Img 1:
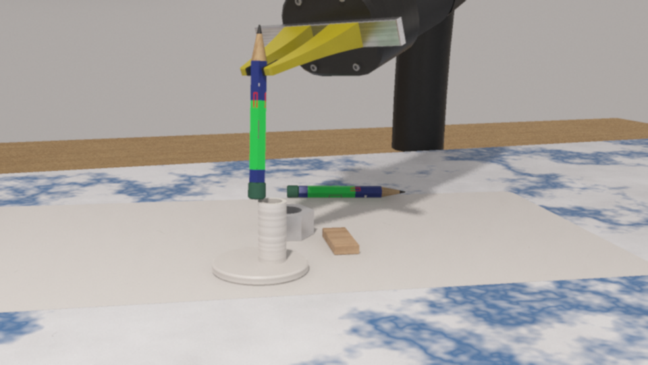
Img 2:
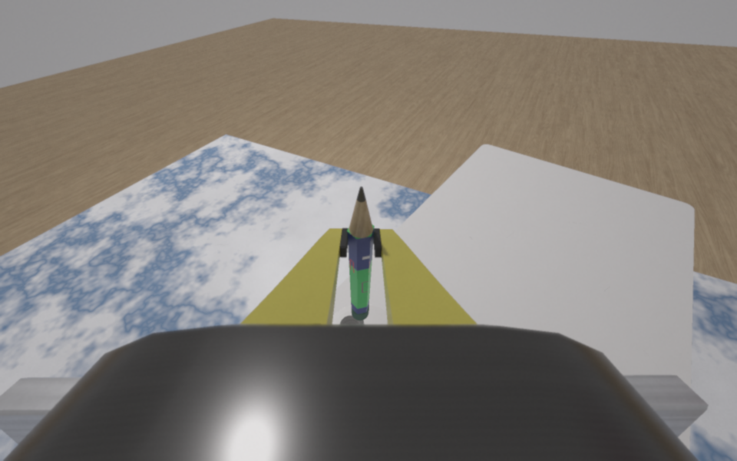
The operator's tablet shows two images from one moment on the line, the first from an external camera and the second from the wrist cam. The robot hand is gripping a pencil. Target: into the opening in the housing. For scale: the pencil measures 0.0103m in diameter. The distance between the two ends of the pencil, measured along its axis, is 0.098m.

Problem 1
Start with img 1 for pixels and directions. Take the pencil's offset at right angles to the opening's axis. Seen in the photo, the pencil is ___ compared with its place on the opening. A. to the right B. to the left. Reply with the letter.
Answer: B
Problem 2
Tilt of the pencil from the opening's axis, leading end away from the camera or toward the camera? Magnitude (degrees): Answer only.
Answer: Toward, 6 degrees
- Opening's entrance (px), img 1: (272,200)
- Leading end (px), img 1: (256,198)
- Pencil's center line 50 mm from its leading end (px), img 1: (258,110)
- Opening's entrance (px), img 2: (349,324)
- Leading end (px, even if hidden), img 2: (360,312)
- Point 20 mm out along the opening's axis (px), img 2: (346,307)
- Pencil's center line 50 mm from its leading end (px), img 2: (360,267)
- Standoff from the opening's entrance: 2 mm
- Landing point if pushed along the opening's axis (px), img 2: (360,313)
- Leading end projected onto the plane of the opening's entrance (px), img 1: (256,201)
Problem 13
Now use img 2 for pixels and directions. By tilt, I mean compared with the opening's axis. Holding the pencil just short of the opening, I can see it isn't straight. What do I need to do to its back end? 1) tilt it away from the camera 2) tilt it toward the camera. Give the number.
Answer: 1
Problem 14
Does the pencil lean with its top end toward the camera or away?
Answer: toward
